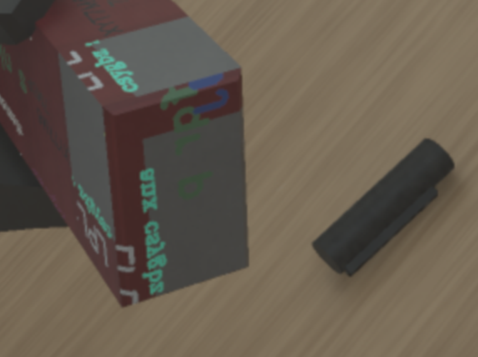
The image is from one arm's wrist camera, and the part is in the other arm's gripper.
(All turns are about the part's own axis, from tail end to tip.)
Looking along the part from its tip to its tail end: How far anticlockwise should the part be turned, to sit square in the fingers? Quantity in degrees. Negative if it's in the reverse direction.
27

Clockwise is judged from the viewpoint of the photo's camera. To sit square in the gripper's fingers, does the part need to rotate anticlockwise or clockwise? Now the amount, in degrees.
Anticlockwise, 27 deg
